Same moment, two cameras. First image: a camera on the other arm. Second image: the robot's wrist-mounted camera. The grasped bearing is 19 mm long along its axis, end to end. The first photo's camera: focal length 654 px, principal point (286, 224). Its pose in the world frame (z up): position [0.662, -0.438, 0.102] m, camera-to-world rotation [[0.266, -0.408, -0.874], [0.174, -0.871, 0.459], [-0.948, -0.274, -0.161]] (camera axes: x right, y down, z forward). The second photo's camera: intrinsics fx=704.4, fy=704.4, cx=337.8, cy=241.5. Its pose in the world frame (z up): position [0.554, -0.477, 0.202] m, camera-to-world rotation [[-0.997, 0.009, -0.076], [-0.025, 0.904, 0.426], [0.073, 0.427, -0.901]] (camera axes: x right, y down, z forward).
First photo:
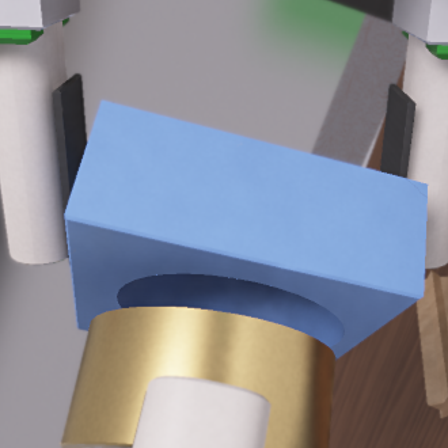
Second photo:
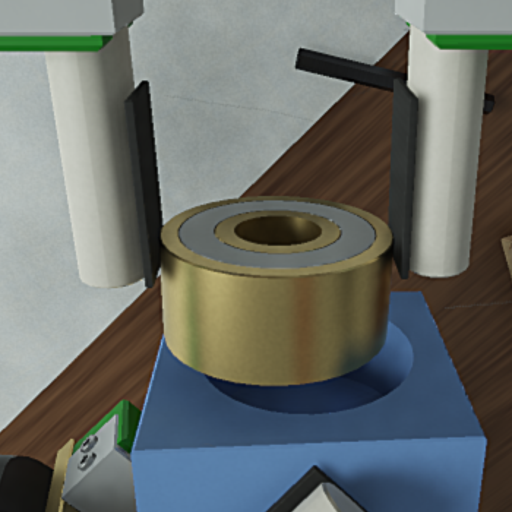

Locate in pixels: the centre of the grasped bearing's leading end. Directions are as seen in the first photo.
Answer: (213, 347)
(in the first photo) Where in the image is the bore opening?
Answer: (230, 319)
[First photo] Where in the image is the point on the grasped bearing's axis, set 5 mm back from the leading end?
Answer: (208, 377)
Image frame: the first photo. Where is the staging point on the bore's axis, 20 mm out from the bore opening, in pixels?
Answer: (210, 434)
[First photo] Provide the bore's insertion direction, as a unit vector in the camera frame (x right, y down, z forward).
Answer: [0.13, -0.88, 0.45]
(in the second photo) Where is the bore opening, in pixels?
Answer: (307, 349)
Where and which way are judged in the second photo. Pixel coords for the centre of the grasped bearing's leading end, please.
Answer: (277, 325)
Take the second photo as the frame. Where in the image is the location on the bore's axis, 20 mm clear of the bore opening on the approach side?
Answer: (307, 254)
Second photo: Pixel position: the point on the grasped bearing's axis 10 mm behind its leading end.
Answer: (277, 275)
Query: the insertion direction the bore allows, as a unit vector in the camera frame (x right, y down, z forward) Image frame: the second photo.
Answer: [-0.02, 0.92, 0.39]
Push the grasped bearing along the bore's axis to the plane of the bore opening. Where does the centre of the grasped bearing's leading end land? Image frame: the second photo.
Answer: (277, 358)
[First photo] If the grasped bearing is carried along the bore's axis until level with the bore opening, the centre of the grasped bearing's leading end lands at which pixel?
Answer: (221, 307)
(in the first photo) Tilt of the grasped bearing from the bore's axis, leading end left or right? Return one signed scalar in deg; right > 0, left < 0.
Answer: -1.5
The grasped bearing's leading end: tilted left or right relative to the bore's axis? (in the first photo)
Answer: Left
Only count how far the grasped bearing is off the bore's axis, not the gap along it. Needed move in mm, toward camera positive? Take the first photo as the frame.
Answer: -6 mm
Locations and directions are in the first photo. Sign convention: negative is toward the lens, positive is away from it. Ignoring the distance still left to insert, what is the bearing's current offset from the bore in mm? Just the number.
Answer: -6
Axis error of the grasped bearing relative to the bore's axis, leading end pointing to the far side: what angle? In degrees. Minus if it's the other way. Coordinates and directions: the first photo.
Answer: -1.4
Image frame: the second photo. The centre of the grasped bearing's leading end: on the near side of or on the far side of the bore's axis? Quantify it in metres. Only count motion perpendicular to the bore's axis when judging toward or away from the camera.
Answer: 0.003 m to the near side
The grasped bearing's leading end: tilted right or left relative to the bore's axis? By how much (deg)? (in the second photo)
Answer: 1.2° left
